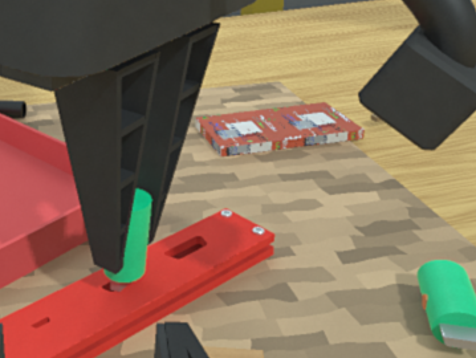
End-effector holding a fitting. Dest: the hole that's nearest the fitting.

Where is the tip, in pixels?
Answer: [123, 283]
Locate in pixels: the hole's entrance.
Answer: [119, 282]
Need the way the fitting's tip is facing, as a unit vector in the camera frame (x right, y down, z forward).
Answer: [-0.04, 0.92, 0.40]
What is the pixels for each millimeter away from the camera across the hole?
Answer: 1.4
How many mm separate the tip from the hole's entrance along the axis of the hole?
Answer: 0.5 mm
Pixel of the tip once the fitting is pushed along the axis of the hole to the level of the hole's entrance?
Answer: [123, 284]
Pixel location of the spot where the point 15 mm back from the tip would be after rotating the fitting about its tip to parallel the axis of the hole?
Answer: [122, 254]
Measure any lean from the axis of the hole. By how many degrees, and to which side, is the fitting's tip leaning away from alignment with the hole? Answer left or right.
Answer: 5.4 degrees, left
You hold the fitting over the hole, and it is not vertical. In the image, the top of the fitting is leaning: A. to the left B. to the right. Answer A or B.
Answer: B
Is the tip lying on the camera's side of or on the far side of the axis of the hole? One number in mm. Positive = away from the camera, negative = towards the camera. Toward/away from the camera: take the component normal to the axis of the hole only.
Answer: -1.2
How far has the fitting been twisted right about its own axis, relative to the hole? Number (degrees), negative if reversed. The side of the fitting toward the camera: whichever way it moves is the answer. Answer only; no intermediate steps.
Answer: 19.4
